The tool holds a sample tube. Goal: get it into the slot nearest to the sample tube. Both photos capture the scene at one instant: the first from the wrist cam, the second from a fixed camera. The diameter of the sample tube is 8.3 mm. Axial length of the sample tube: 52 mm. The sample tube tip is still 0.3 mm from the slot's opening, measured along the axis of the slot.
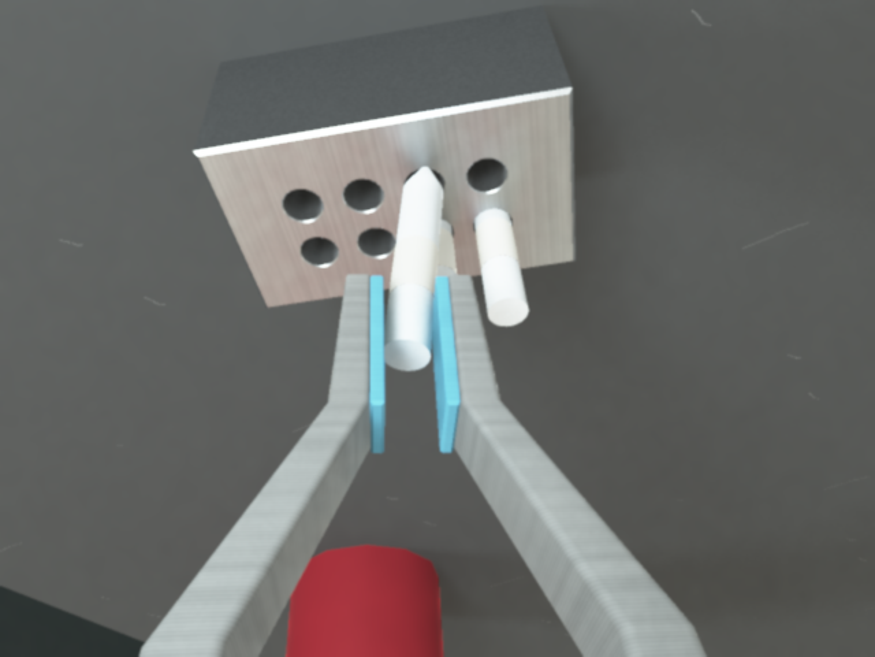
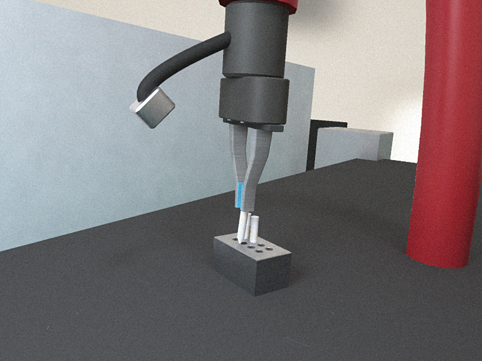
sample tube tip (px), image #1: (425, 170)
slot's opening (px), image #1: (424, 186)
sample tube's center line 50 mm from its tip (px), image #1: (406, 347)
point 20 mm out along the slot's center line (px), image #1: (429, 245)
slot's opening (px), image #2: (243, 243)
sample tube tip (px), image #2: (240, 243)
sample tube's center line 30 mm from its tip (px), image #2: (243, 217)
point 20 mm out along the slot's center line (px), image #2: (244, 225)
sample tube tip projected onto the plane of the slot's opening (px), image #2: (240, 243)
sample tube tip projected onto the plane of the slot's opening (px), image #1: (425, 170)
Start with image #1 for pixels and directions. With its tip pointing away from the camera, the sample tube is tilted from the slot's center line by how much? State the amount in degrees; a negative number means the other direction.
-1
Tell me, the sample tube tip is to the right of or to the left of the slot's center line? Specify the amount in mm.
right, 0.4 mm
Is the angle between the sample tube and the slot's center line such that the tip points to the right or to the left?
right
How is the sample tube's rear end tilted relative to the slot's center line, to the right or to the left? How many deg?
left, 7°
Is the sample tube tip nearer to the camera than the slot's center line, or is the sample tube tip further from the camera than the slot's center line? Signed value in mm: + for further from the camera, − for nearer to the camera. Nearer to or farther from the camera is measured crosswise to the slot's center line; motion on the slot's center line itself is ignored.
-4.2
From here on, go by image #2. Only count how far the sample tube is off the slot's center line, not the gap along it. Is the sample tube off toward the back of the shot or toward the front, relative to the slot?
Toward the front
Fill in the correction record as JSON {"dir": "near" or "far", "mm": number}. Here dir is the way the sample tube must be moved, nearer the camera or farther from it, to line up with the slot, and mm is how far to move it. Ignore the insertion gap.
{"dir": "far", "mm": 1.9}
